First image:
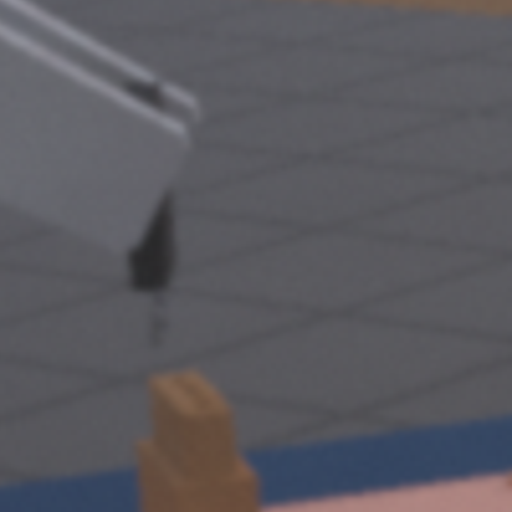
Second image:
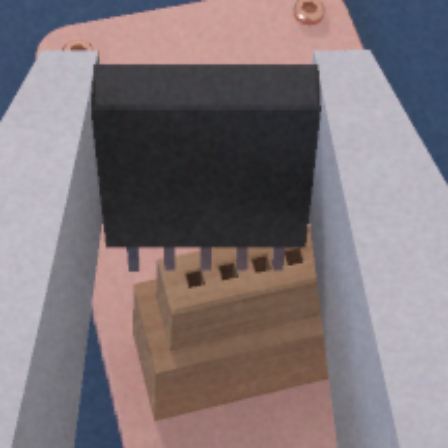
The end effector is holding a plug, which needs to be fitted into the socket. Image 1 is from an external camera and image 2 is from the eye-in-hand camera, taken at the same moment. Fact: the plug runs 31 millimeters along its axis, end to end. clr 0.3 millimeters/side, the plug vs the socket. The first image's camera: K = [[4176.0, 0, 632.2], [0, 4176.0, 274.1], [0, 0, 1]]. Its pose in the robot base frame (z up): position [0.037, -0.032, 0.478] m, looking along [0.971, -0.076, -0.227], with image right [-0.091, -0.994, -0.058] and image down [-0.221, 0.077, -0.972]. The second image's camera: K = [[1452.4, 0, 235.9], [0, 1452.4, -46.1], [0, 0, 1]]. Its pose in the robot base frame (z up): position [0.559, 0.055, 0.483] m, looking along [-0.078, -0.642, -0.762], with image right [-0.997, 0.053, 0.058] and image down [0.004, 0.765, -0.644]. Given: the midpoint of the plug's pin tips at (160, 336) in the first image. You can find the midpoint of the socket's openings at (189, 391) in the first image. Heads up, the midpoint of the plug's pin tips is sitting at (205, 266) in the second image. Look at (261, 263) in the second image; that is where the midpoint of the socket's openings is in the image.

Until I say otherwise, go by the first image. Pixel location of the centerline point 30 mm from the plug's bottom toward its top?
(138, 101)

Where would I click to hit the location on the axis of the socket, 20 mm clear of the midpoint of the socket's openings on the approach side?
(176, 235)

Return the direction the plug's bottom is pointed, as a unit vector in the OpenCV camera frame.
[0.07, 0.98, 0.19]

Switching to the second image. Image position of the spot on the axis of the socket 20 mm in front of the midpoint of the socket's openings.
(276, 158)

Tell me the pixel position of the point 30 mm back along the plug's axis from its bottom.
(206, 93)

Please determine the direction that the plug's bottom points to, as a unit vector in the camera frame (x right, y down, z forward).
[-0.02, 0.64, 0.77]

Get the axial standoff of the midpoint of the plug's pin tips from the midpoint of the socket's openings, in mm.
5.8 mm

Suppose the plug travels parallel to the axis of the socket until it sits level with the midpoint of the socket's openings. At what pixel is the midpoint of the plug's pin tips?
(203, 293)

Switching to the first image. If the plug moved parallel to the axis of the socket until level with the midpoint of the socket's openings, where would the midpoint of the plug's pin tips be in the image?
(164, 381)

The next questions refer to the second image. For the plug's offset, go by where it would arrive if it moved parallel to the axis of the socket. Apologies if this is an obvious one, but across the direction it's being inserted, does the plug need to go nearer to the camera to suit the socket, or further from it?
further

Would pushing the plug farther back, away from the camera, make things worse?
No

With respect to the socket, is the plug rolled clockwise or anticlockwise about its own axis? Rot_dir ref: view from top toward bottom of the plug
clockwise

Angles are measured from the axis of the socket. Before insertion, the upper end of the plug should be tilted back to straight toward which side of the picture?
Right

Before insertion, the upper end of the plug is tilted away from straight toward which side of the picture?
Left

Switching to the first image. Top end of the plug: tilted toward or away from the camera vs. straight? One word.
away

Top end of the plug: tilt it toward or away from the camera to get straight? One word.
toward
